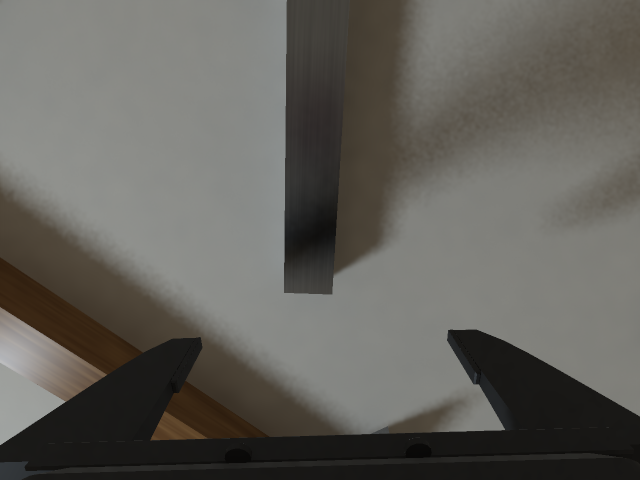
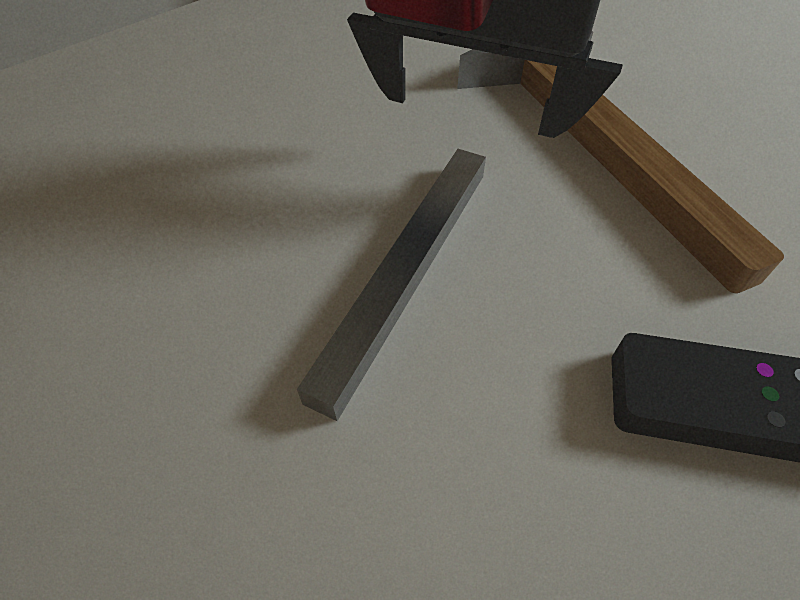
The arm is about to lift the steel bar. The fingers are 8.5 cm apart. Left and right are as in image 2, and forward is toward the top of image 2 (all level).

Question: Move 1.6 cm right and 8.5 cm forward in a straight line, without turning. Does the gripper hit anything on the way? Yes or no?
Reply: No
